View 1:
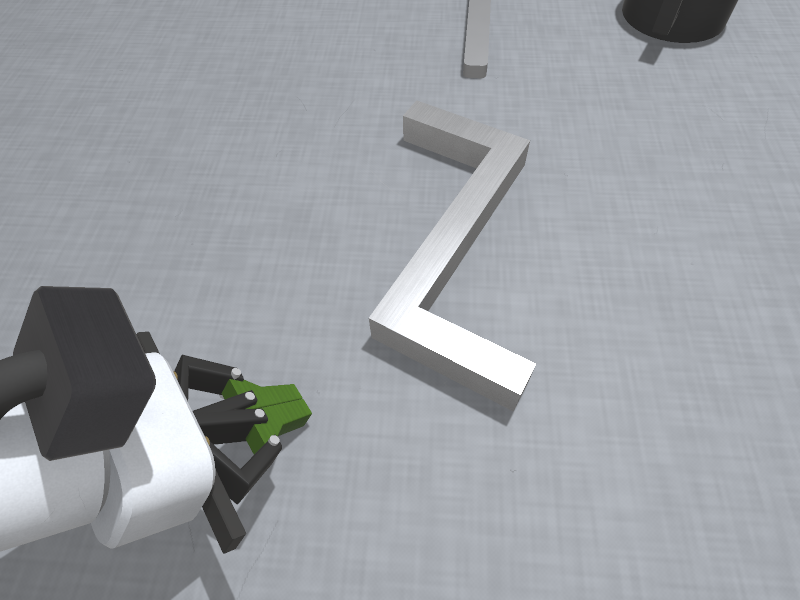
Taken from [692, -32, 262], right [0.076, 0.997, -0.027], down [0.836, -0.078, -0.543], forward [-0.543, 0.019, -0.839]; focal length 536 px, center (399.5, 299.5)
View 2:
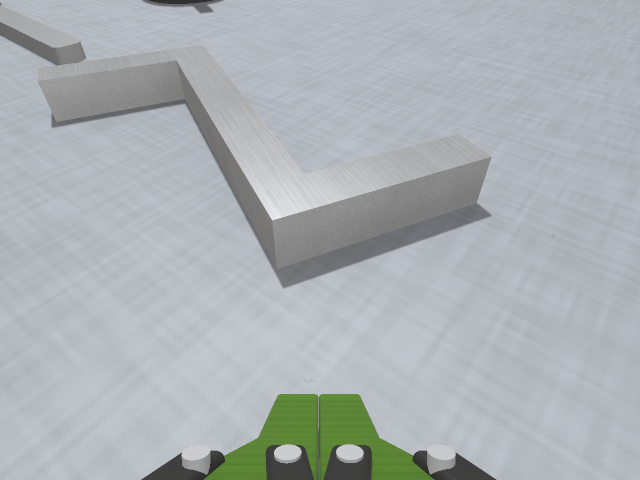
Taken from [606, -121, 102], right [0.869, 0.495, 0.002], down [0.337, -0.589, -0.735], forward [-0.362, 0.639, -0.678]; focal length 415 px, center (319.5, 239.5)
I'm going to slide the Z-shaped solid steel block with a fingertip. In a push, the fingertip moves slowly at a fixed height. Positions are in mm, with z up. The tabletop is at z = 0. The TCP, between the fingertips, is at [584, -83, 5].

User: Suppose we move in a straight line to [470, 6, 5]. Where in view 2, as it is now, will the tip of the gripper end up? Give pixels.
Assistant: [201, 136]

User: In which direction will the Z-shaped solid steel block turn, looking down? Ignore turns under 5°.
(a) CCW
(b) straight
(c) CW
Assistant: b
